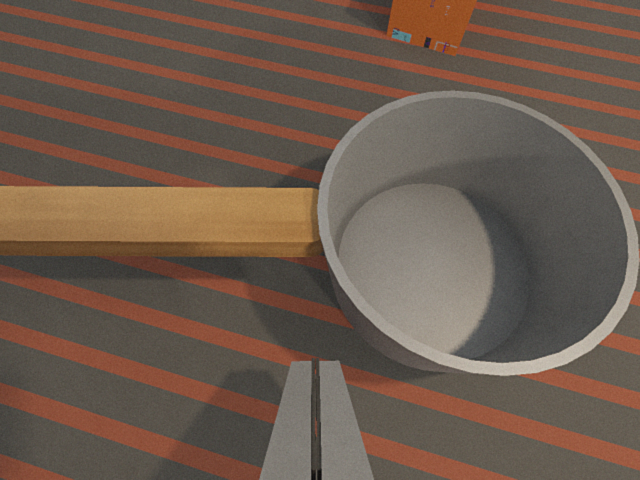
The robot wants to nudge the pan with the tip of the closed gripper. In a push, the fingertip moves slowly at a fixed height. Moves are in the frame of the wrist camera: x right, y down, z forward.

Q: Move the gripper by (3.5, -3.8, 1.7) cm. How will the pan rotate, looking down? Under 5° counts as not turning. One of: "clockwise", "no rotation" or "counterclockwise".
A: no rotation

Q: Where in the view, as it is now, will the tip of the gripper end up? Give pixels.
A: (406, 261)

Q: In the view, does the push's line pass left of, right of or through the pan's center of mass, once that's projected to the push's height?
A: Through it

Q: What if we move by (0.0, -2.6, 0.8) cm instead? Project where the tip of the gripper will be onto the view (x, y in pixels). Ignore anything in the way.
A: (315, 295)

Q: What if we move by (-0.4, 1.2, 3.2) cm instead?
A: (306, 378)

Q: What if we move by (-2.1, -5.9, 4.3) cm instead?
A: (269, 211)
